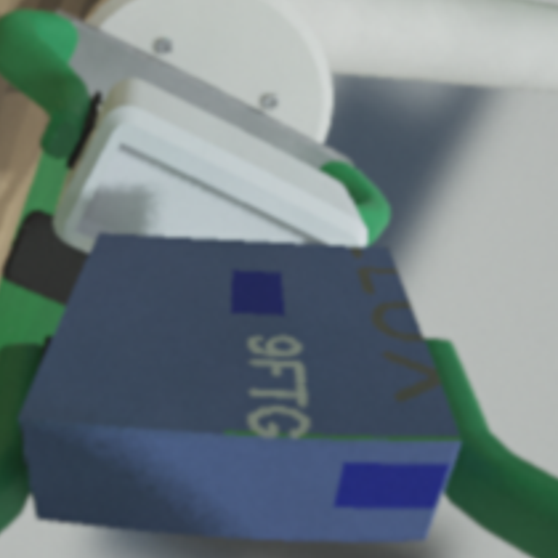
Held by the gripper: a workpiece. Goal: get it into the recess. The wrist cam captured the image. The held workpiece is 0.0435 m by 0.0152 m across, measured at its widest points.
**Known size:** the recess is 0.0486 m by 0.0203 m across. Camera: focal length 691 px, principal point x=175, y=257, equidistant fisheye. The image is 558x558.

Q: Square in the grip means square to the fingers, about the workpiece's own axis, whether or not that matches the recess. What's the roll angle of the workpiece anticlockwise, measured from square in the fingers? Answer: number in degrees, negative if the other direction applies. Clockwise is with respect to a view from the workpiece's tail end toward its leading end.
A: -0.2

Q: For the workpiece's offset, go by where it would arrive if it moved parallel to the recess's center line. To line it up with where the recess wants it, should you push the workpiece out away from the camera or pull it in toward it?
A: Push out

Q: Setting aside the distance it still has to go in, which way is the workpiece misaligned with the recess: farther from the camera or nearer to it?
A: Nearer

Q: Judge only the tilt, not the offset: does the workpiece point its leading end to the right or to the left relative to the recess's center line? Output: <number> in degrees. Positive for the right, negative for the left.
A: +5.6

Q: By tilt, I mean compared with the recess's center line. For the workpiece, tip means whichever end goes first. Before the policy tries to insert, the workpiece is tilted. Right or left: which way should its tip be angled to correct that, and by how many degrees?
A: Left, 5.6 degrees

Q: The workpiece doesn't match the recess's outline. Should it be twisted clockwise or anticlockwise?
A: clockwise

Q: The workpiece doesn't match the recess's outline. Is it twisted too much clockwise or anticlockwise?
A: anticlockwise

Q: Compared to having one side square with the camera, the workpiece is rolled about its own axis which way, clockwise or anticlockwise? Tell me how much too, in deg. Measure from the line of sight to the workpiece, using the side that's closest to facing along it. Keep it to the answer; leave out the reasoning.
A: clockwise, 2.5 degrees

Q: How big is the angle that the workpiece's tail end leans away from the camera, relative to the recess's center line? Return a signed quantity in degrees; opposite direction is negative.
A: -5.3

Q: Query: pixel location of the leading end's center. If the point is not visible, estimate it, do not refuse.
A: x=241, y=283

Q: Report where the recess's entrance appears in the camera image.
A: x=212, y=241

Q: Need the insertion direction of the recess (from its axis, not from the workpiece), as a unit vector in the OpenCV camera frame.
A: [-0.02, -0.52, 0.85]

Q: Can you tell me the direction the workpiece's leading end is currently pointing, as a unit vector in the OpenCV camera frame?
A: [0.09, -0.45, 0.89]

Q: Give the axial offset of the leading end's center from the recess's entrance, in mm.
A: 26 mm

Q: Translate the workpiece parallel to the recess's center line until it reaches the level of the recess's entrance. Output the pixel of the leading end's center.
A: x=227, y=204

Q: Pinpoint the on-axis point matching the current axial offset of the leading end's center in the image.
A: x=222, y=323

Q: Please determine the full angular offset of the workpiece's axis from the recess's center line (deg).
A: 7.7 degrees
